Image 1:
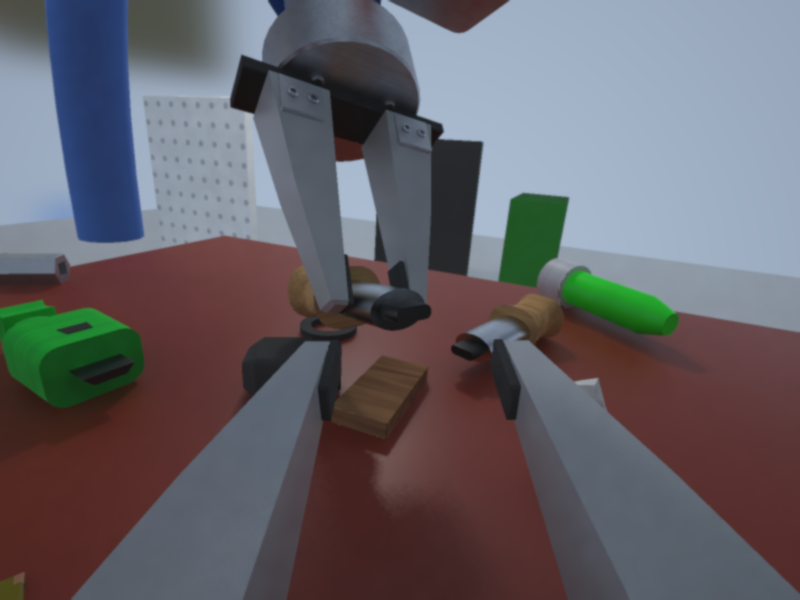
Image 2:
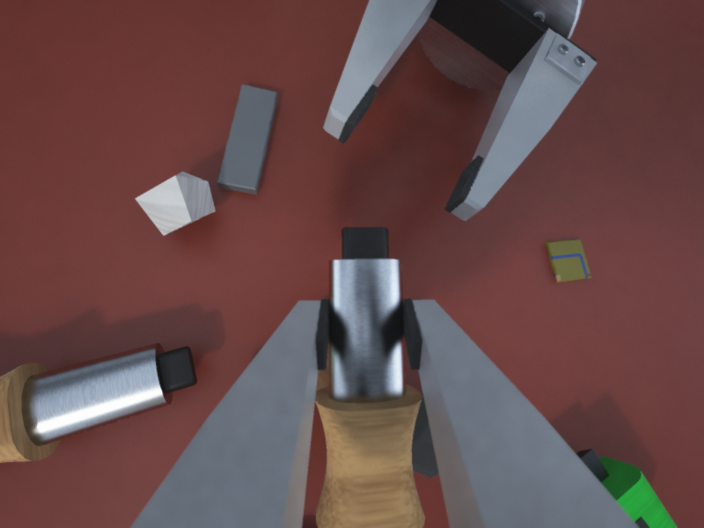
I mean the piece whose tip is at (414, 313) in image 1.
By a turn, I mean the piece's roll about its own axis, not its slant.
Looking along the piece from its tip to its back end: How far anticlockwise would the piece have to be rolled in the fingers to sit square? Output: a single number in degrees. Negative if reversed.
-10
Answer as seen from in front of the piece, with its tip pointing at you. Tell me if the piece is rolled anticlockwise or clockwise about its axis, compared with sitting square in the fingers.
anticlockwise
